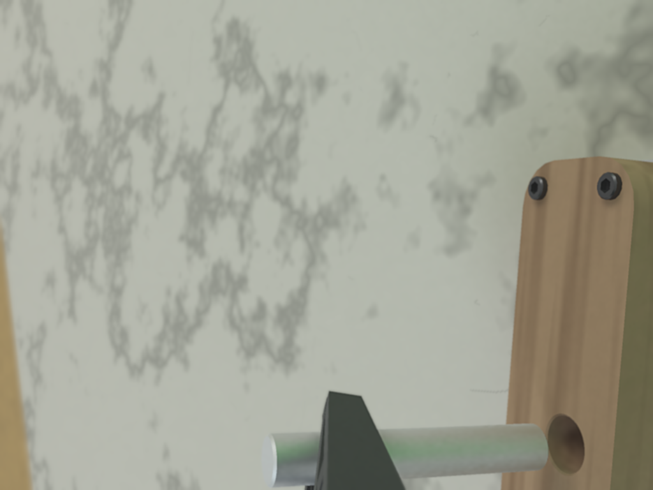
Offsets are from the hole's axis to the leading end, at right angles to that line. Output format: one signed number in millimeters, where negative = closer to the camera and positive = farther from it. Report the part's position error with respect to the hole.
-0.9

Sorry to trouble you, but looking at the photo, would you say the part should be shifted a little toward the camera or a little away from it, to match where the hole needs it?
away

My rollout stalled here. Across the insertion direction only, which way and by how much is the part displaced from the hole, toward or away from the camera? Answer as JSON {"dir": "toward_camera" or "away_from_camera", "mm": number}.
{"dir": "toward_camera", "mm": 0.9}
